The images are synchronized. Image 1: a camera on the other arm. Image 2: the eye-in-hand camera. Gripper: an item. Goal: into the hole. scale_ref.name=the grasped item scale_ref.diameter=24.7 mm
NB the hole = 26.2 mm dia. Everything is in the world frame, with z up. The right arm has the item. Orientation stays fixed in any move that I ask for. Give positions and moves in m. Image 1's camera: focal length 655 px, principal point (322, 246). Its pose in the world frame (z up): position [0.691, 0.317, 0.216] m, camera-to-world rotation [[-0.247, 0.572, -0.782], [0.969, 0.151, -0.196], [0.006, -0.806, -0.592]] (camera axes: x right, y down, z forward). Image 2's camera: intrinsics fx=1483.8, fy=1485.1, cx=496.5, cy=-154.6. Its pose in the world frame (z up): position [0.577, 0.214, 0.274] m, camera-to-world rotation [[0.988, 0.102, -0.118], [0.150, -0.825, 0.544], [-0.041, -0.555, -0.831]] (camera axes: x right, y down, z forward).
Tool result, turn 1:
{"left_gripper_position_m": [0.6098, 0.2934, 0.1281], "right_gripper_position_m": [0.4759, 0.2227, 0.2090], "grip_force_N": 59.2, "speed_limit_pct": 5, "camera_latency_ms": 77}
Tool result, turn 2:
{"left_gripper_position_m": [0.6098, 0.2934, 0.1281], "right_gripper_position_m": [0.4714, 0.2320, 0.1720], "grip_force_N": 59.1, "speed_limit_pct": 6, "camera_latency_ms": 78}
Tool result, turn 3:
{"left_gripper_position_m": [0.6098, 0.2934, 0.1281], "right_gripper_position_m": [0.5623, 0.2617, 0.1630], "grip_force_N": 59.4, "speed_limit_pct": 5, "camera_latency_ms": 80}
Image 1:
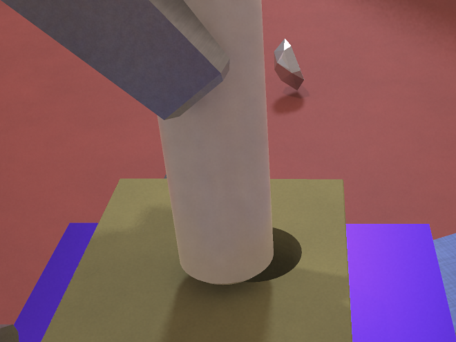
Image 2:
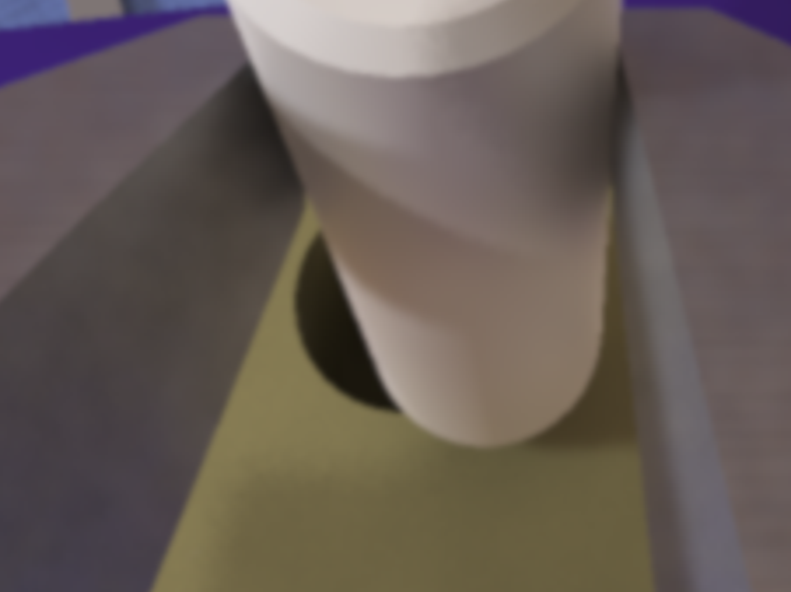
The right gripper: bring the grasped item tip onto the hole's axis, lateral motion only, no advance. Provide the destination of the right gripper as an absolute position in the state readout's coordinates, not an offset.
[0.5524, 0.2658, 0.1630]
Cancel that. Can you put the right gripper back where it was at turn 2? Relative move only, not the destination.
[-0.0909, -0.0297, 0.0090]
